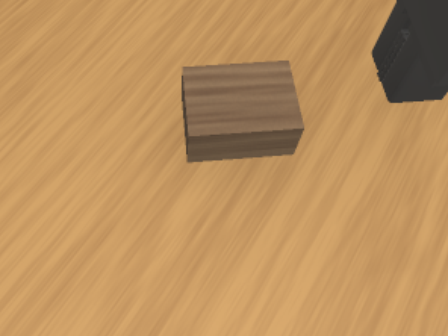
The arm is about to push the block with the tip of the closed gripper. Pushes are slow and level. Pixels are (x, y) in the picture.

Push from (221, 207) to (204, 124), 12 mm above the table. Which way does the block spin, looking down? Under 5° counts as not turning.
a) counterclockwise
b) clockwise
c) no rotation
b
